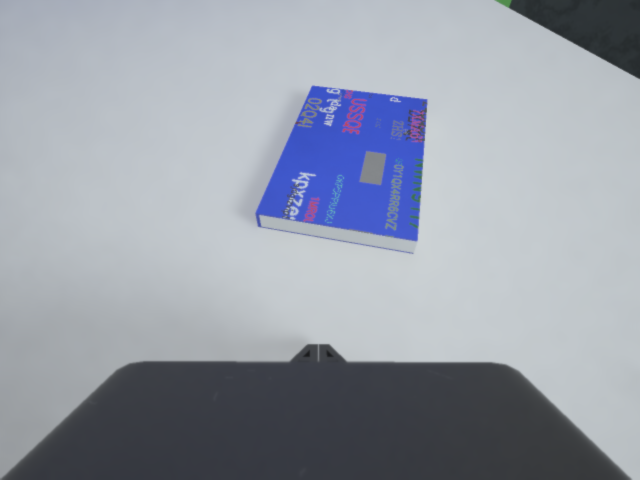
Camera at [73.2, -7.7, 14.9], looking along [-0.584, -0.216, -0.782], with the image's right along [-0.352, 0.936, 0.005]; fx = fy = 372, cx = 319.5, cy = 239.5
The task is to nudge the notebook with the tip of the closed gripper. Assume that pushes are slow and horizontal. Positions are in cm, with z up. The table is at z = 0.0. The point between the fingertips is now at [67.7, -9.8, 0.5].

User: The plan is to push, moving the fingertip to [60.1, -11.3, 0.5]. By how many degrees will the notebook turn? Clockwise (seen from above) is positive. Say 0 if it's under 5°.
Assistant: 0

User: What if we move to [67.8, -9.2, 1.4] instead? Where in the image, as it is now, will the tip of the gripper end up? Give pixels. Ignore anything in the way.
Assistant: [331, 347]

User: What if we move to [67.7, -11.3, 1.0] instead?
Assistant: [283, 333]
